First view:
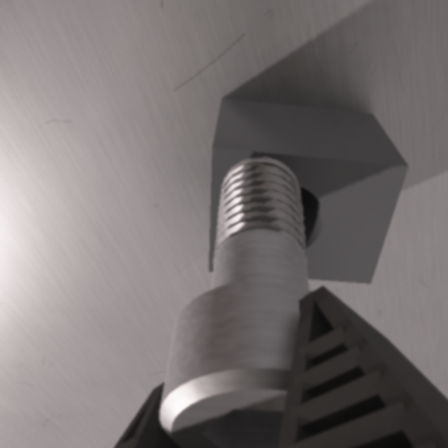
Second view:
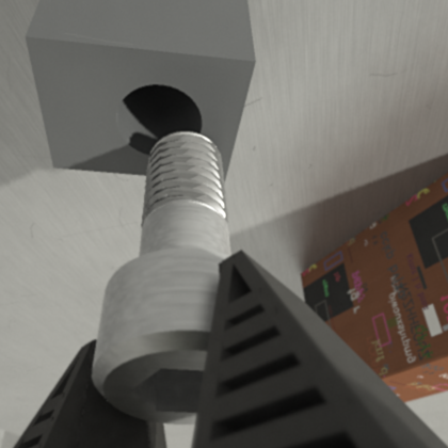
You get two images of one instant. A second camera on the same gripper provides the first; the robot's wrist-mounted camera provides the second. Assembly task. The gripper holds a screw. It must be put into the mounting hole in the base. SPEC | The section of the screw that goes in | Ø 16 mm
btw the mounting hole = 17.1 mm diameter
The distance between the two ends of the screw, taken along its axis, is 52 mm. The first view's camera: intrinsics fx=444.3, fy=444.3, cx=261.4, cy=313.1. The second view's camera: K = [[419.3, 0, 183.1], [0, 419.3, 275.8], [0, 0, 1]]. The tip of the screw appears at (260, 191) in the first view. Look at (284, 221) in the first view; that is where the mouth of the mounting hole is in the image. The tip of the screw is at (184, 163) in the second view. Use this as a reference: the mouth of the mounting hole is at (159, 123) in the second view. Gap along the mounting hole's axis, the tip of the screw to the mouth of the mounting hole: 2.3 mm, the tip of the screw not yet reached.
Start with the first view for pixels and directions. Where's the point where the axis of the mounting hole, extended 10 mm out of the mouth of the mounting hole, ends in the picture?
(287, 246)

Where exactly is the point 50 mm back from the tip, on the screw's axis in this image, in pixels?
(259, 418)

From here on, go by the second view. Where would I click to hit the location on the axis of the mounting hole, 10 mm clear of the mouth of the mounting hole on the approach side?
(156, 158)

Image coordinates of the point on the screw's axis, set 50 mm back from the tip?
(185, 377)

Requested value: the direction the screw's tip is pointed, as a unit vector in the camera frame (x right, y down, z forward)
[0.00, -0.76, 0.66]

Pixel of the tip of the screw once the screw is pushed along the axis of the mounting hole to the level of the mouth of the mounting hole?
(184, 155)

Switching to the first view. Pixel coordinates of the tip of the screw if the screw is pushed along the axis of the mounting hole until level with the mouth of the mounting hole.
(260, 186)

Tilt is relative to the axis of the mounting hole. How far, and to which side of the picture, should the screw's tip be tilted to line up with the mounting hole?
2° to the left

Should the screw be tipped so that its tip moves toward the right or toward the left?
Its tip should move toward the left.

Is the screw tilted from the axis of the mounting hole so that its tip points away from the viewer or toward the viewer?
toward

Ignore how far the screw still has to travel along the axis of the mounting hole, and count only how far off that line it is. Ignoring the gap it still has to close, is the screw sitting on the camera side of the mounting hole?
Yes

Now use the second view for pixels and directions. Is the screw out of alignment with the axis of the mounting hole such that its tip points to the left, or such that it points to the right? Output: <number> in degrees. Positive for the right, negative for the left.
0
